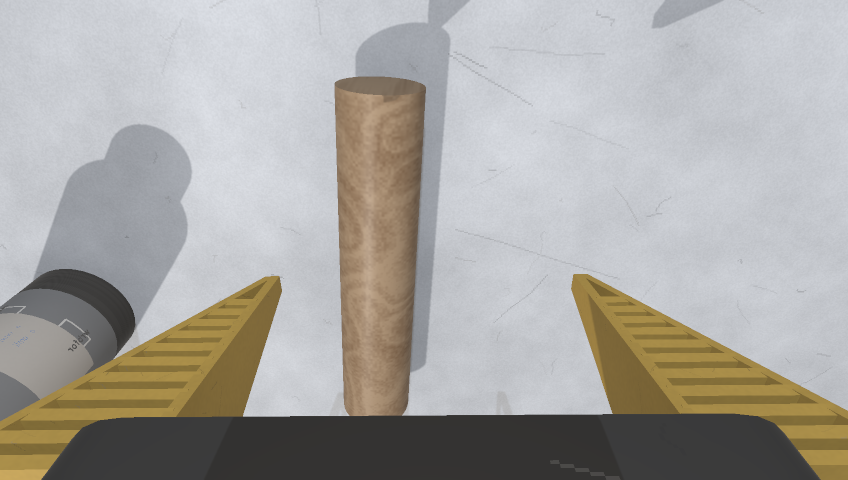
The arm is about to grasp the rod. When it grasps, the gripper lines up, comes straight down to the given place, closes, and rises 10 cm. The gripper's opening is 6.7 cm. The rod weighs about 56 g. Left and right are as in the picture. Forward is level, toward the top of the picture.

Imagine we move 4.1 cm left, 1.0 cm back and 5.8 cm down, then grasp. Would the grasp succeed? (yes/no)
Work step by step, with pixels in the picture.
Open fingertips: (208, 214) and (403, 212)
Their height above the table: 2.4 cm
Way in: a finger hits the rod at (403, 209).
Answer: no
